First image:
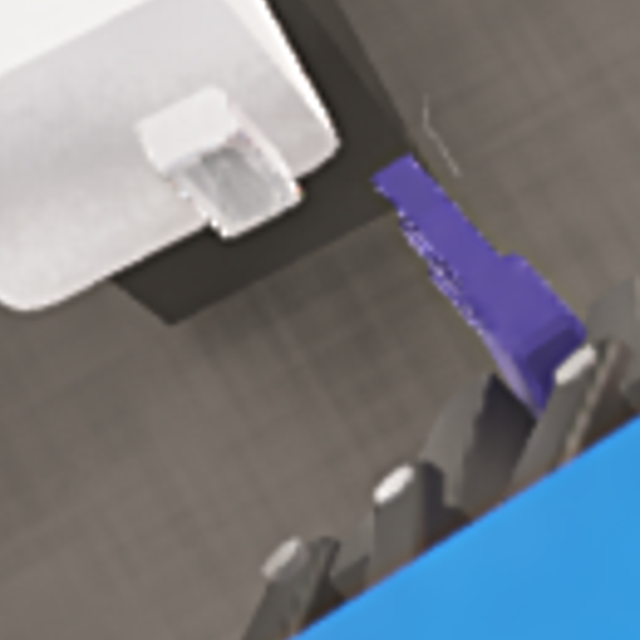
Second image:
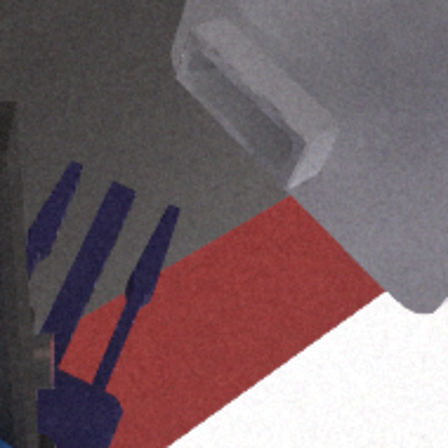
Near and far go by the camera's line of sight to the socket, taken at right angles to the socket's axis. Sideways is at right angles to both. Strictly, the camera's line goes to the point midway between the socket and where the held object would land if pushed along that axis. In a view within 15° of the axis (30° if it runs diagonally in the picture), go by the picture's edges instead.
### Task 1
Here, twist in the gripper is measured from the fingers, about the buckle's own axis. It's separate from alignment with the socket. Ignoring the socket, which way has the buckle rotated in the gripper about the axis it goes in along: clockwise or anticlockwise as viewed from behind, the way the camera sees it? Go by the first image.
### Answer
clockwise
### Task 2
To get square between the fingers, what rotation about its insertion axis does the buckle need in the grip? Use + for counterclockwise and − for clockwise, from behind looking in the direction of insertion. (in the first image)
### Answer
20.9°
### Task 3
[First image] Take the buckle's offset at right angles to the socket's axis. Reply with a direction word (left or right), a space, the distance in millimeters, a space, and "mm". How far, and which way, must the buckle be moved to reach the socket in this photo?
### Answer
left 16.4 mm
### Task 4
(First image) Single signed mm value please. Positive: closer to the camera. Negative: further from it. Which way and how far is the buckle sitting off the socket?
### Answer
-3.2
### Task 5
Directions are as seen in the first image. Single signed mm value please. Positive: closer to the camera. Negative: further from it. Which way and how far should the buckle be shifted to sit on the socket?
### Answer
3.2
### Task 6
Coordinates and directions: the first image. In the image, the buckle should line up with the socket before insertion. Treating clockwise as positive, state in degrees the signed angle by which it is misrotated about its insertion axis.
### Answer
+3.9°
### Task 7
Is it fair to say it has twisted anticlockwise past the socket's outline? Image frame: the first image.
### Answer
No
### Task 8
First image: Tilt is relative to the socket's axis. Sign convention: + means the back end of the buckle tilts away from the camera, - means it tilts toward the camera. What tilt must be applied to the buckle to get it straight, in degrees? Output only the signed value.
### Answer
+31.9
